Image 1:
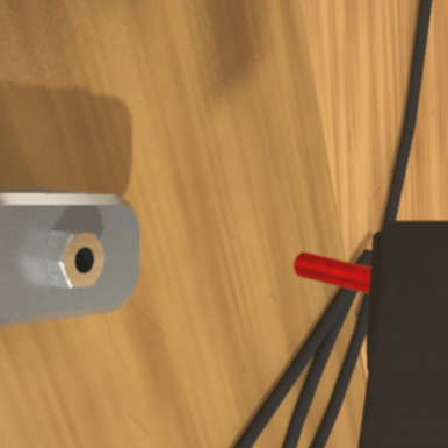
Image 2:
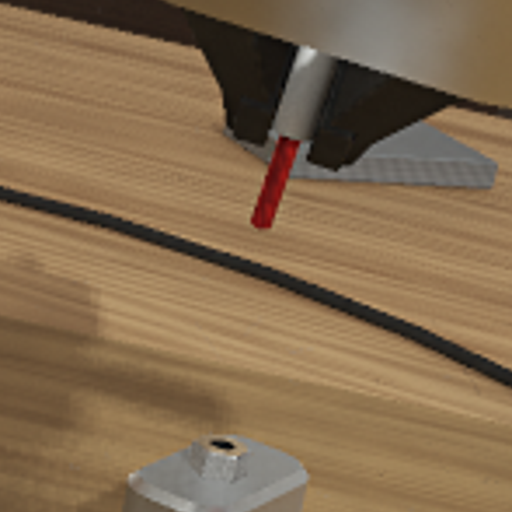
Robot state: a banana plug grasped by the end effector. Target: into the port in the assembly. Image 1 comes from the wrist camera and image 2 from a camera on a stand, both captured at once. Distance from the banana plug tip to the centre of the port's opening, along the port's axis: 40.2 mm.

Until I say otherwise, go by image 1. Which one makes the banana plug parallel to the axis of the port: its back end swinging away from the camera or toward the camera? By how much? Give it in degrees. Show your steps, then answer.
If it were straight, the banana plug would be seen about 58° from end-on
It's seen about 63° from end-on
Its back end leans 63 - 58 = 5° away from the camera, so its leading end points toward the camera
Answer: toward, 5°
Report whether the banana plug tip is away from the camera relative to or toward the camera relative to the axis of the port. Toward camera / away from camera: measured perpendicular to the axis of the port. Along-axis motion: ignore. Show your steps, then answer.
Image 1: leading end at (297, 263), port at (84, 260)
Image 2: leading end at (259, 227), port at (222, 444)
Let g be the gap along the axis, d the offset away from image 1's camera, and s the offset downward in image 1
s ≈ -4.4 mm
In image 1 it looks 31.9 mm out along the axis: 0.72 g + 0.69 d + 0.01 s = 31.9
In image 2 it looks 39.7 mm out along the axis: 0.93 g + 0.3 d - 0.2 s = 39.7
Solving: g = 40.4 mm, d = 4.1 mm
Answer: away
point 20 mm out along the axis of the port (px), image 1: (176, 273)
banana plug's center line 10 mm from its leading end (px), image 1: (353, 276)
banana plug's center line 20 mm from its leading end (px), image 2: (295, 123)
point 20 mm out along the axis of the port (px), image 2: (243, 343)
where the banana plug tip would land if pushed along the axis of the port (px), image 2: (218, 431)
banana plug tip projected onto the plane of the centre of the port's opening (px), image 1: (105, 237)
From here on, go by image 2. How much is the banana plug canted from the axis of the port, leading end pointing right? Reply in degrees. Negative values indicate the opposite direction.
-7
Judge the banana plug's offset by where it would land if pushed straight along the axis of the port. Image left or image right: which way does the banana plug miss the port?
Image left
